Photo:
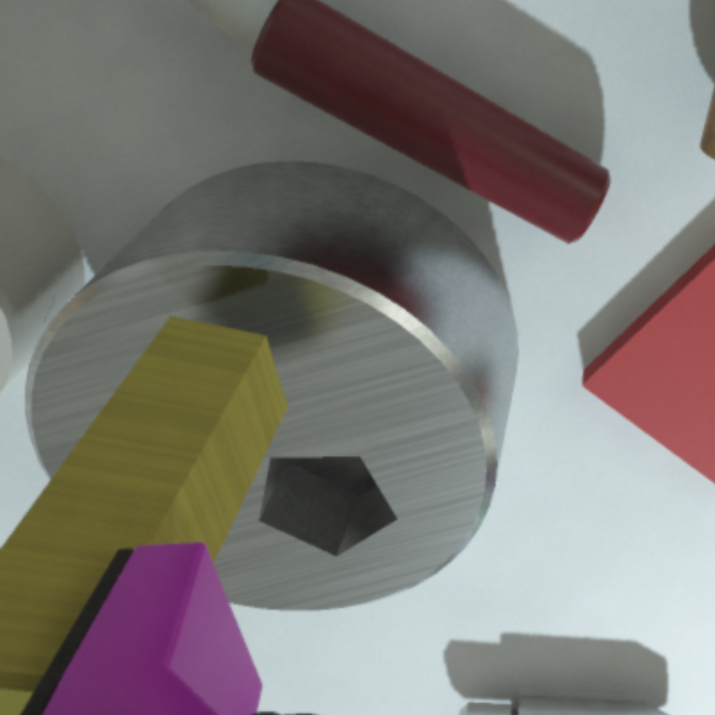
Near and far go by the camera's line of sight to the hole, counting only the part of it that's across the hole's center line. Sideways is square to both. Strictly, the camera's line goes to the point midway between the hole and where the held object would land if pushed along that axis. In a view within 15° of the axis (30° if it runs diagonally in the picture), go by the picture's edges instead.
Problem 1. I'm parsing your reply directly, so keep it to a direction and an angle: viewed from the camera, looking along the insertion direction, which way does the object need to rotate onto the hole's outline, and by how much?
counterclockwise 15°

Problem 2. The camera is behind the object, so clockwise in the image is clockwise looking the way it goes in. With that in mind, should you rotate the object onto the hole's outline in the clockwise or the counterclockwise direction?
Rotate it in the counterclockwise direction.

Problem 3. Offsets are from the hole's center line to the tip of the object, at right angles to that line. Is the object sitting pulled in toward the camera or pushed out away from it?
Pulled in toward the camera, 23.3 mm.

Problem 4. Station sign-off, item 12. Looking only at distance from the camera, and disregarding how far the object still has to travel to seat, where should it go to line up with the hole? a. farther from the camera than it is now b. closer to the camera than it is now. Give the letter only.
a

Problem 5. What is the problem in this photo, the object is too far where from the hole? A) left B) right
A

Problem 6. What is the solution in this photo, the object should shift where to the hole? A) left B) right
B
